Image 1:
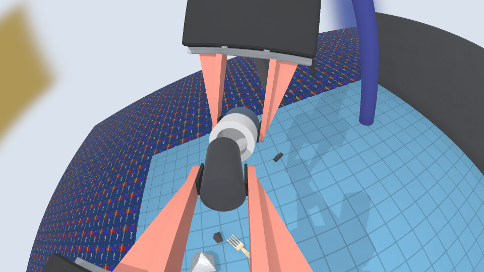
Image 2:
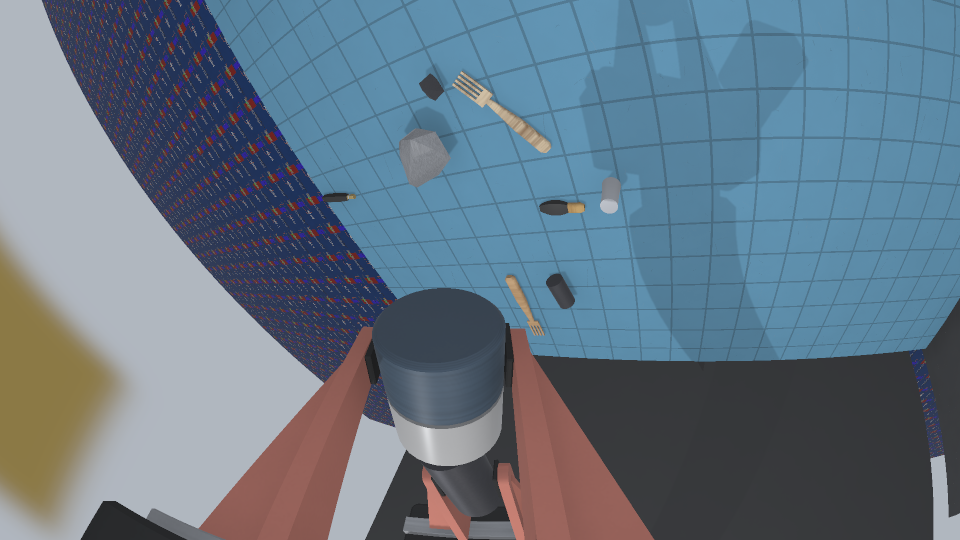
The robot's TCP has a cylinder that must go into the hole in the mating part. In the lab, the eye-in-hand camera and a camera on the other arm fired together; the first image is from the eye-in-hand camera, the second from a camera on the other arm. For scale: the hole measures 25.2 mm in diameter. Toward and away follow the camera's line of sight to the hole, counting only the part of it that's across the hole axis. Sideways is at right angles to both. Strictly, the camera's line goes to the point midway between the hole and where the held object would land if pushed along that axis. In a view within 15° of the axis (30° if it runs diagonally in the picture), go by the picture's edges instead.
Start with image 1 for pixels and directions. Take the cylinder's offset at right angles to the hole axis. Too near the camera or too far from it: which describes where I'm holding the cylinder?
Too far from it.

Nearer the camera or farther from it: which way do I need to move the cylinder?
Nearer the camera.

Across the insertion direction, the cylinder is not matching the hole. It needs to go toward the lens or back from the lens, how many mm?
Toward the lens, 1.1 mm.

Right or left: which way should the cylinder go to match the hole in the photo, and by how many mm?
Right, 2.1 mm

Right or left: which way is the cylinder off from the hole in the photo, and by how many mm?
Left, 2.1 mm

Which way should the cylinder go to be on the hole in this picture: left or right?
right

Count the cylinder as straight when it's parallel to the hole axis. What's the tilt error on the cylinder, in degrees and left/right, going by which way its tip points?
13.5° left

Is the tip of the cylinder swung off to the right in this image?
No.
